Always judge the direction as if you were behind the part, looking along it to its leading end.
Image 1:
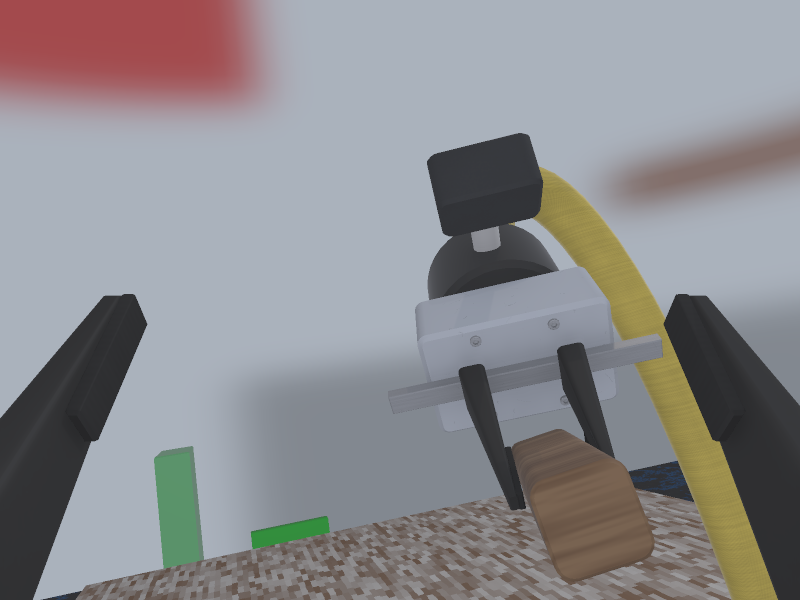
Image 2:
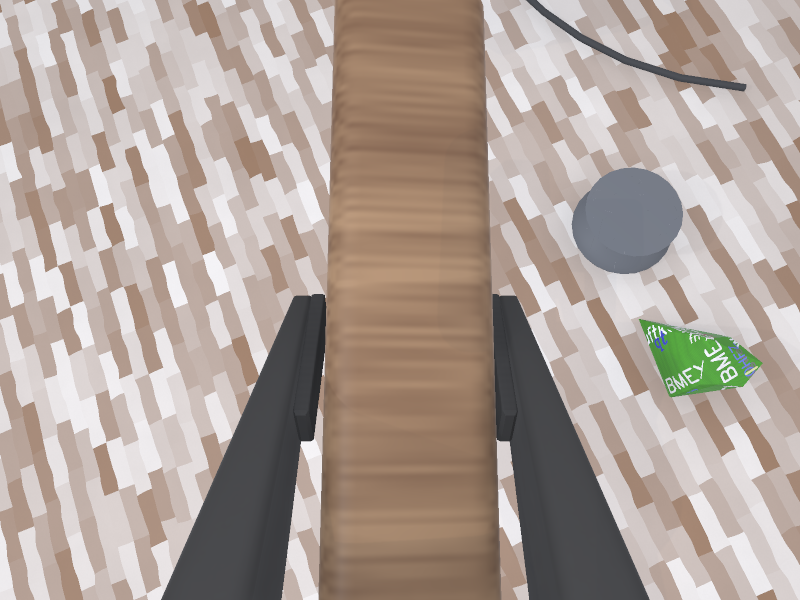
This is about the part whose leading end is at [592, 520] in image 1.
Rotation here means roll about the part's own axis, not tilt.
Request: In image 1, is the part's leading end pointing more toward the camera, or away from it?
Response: toward
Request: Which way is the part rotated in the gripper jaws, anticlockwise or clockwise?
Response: clockwise
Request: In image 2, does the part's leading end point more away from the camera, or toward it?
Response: away
